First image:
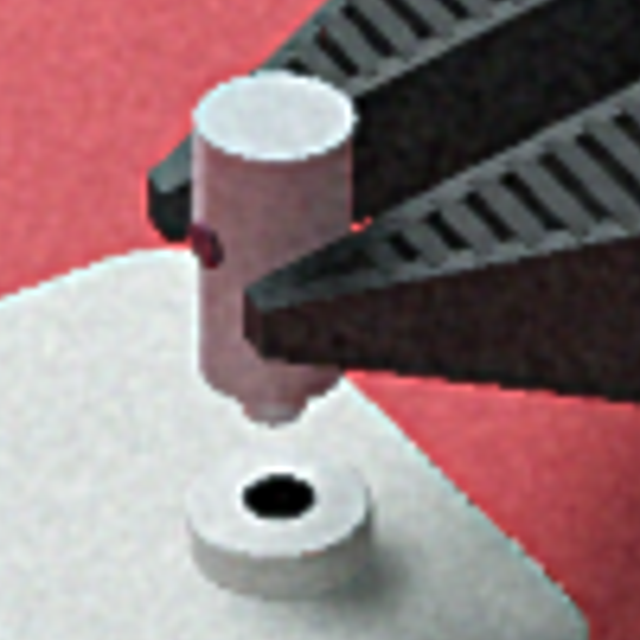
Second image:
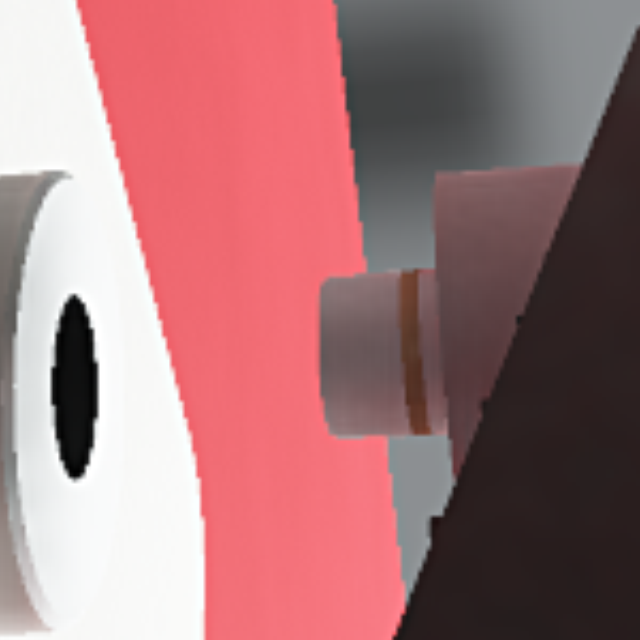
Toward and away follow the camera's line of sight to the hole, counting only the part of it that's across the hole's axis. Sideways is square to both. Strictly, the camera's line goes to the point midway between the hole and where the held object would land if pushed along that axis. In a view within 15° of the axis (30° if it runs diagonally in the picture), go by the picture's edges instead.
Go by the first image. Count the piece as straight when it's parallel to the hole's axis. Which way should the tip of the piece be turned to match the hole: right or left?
Right
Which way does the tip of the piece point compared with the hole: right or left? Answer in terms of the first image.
Left
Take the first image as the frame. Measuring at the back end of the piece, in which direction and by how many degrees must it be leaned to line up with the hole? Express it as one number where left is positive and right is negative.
+2°
